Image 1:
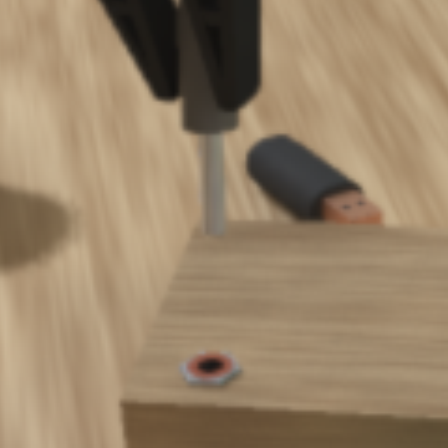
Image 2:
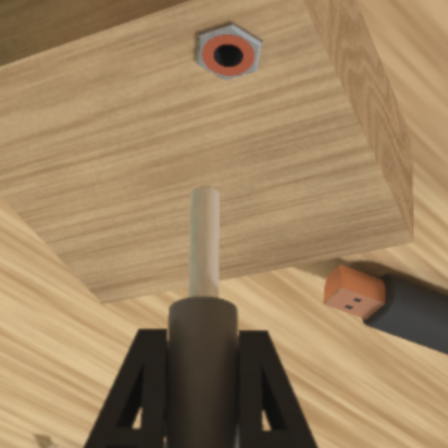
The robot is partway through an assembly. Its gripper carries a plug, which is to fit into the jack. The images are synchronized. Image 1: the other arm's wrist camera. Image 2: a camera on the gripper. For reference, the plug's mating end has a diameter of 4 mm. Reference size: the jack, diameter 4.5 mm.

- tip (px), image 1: [214, 235]
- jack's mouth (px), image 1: [210, 365]
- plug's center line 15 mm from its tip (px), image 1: [211, 145]
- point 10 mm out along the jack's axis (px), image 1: [205, 314]
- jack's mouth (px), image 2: [228, 55]
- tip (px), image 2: [205, 190]
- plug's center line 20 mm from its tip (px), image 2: [203, 324]
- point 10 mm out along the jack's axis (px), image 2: [222, 104]
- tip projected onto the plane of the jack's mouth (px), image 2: [220, 67]
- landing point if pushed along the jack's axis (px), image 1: [224, 361]

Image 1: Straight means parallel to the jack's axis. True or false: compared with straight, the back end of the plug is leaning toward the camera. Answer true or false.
false

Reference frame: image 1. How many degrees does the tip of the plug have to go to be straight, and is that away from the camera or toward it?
10°, away from the camera

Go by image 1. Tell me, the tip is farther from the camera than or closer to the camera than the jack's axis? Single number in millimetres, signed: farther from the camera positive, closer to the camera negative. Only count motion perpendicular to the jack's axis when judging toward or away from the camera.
1.1

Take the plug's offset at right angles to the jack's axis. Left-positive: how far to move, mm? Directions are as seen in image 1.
2.4 mm

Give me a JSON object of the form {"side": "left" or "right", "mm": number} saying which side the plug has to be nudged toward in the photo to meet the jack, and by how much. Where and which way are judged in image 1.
{"side": "left", "mm": 2.4}

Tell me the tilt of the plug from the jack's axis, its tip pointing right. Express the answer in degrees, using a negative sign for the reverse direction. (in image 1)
-2

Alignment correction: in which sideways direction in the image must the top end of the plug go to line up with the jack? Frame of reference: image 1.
Left
